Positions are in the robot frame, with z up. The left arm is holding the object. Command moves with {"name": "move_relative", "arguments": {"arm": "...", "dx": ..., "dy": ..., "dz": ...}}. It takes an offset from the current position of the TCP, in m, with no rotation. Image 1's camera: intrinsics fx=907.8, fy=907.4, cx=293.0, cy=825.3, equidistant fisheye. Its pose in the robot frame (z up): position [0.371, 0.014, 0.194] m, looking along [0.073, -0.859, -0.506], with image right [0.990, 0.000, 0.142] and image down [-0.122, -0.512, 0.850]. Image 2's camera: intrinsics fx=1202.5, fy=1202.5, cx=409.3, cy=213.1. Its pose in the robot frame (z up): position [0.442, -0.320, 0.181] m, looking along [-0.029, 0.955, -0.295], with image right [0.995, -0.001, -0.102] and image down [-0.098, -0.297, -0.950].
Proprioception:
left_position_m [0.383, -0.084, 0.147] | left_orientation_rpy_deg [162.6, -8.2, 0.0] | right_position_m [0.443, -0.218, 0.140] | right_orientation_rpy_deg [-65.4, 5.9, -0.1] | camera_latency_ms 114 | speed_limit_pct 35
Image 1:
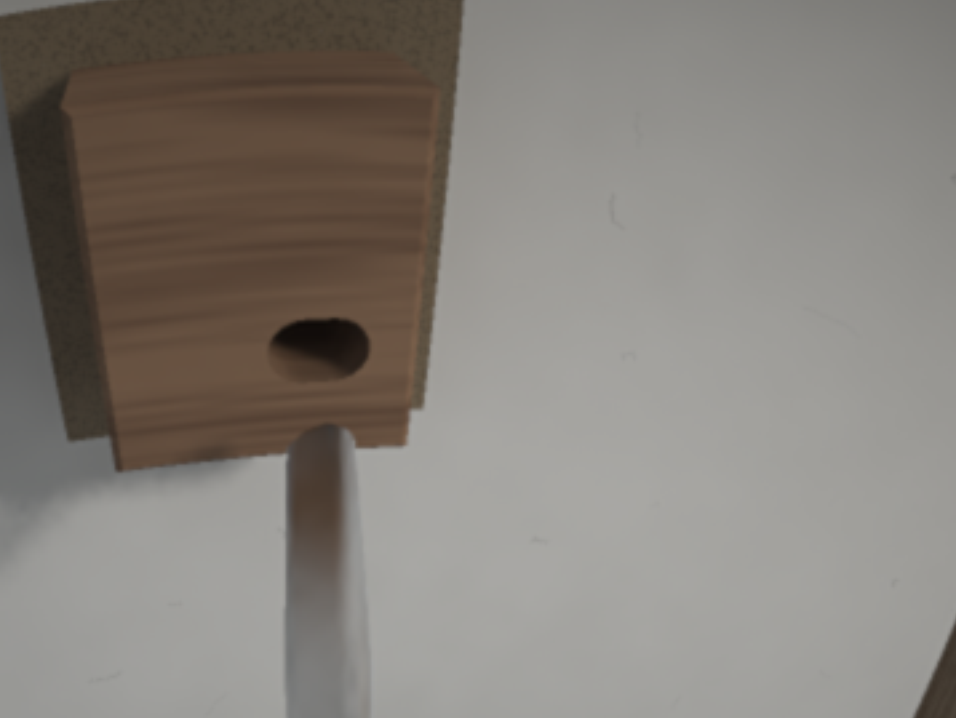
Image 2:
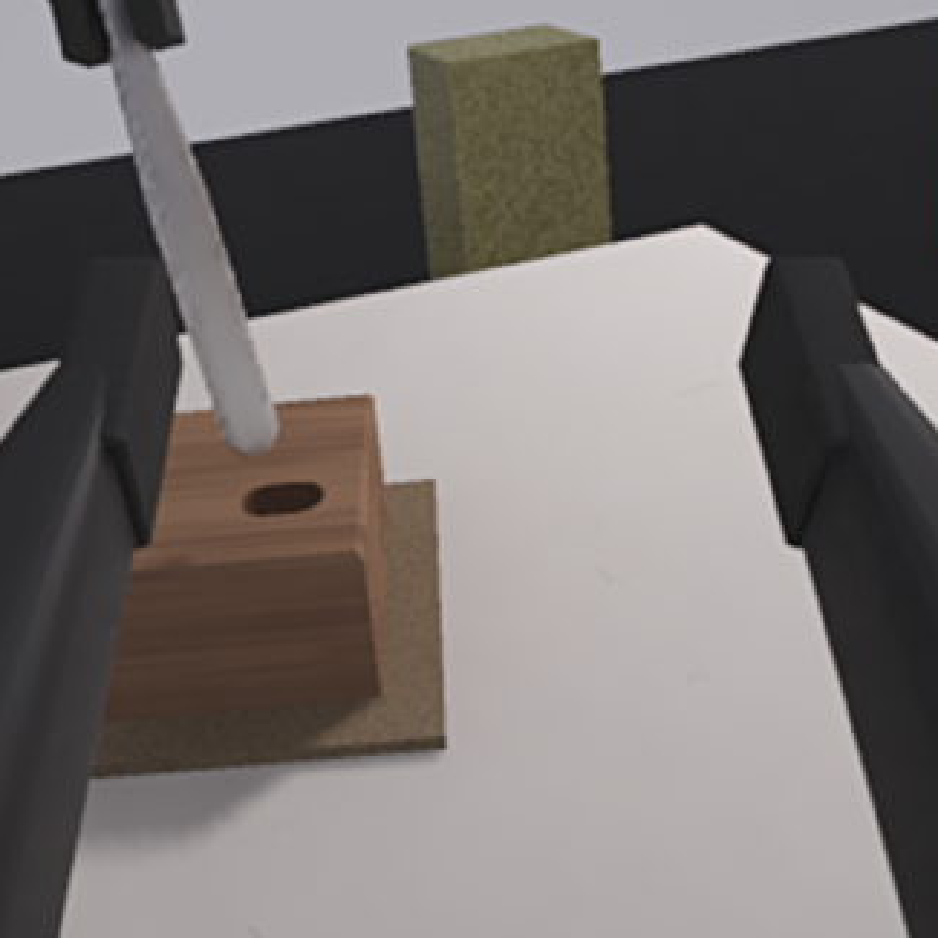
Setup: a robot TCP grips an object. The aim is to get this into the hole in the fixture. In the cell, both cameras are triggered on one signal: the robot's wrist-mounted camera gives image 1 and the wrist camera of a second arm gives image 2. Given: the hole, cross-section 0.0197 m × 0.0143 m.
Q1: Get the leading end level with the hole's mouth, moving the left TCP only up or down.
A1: {"name": "move_relative", "arguments": {"arm": "left", "dx": 0.000, "dy": 0.000, "dz": -0.017}}
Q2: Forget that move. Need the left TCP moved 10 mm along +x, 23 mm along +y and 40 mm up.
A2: {"name": "move_relative", "arguments": {"arm": "left", "dx": 0.010, "dy": 0.023, "dz": 0.040}}
